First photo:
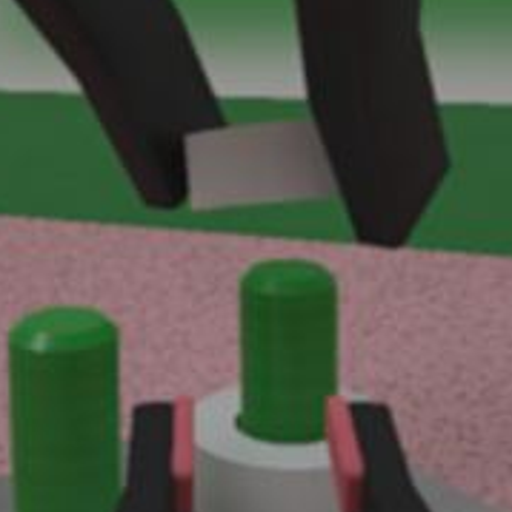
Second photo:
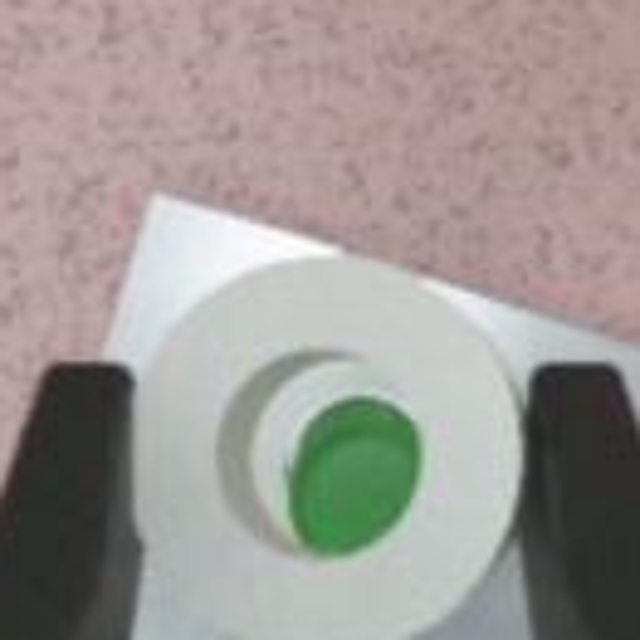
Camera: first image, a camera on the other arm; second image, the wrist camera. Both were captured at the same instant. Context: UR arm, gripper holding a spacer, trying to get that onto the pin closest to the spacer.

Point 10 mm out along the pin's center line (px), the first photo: (287, 213)
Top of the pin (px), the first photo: (288, 269)
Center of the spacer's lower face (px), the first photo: (295, 199)
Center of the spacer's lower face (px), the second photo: (346, 457)
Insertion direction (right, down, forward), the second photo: [0.00, -0.08, 1.00]
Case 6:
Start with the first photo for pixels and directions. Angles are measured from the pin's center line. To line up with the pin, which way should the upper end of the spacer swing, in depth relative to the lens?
Toward the lens
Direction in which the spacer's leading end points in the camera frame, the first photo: [0.10, 0.99, -0.13]
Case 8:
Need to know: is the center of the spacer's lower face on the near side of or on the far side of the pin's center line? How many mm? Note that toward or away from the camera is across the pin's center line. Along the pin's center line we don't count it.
Far side, 6.4 mm
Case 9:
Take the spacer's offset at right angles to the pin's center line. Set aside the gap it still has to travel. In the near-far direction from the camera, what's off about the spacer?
It's too far from the camera.
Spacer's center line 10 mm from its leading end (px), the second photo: (325, 455)
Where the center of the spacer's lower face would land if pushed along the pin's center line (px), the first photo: (295, 258)
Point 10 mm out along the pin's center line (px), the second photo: (370, 516)
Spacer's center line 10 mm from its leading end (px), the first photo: (289, 145)
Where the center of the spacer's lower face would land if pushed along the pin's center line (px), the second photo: (345, 446)
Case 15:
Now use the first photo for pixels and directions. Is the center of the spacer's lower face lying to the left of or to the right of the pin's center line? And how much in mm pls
Right, 1.3 mm
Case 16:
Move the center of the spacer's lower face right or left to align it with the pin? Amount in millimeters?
Left, 1.3 mm
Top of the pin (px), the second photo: (368, 502)
